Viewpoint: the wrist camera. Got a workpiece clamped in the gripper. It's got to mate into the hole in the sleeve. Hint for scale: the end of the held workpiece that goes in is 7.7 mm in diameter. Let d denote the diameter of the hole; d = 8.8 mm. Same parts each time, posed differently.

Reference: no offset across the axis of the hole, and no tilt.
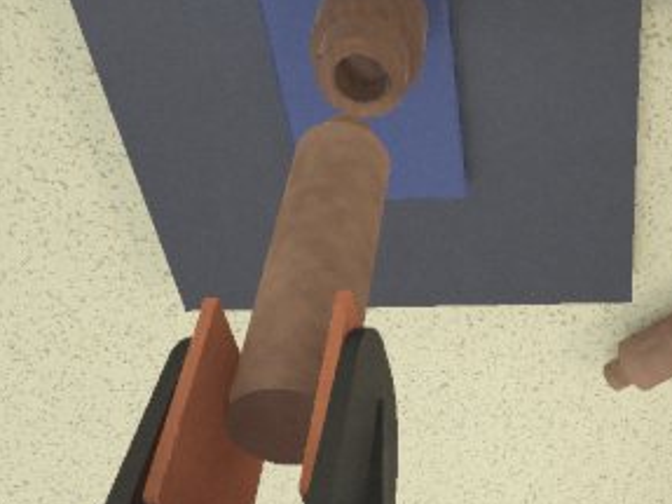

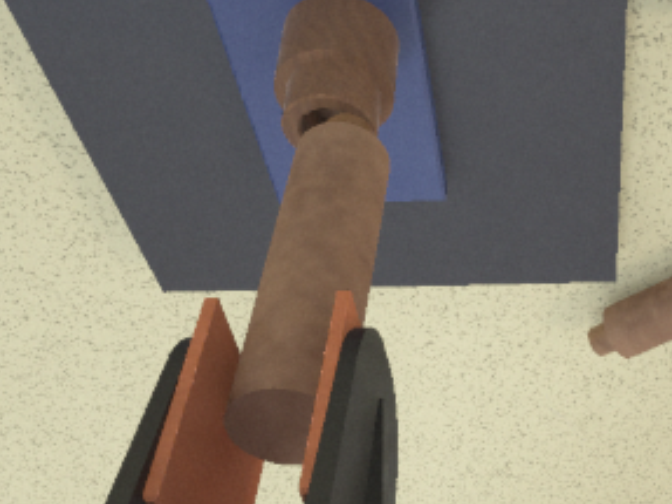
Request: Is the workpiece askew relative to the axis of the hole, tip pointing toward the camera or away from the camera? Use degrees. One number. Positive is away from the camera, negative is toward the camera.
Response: 10
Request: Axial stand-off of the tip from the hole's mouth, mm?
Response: 2 mm

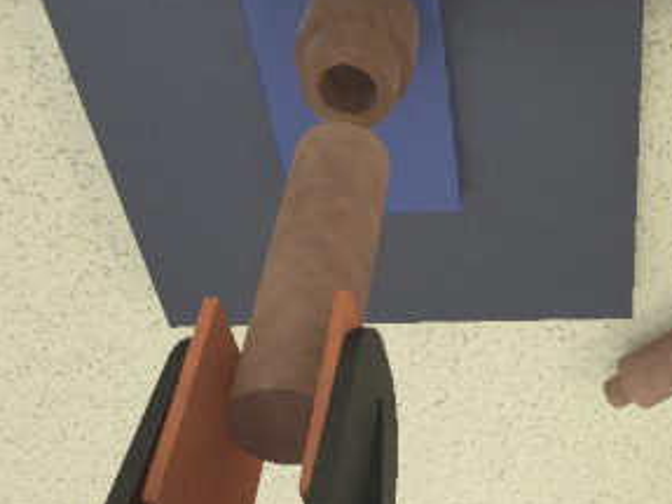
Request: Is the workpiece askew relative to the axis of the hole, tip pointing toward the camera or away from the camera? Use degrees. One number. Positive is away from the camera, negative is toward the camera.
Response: 0
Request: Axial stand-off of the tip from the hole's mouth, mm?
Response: 6 mm

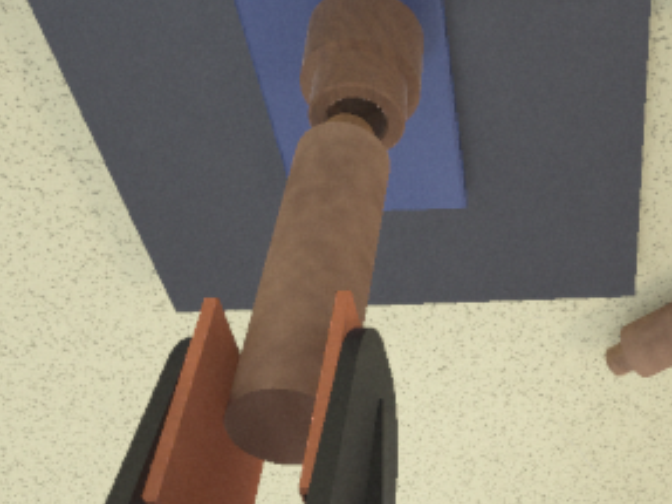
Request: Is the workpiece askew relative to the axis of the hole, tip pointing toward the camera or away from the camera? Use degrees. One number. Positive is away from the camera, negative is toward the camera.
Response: 7
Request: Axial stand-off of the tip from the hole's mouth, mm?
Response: 2 mm
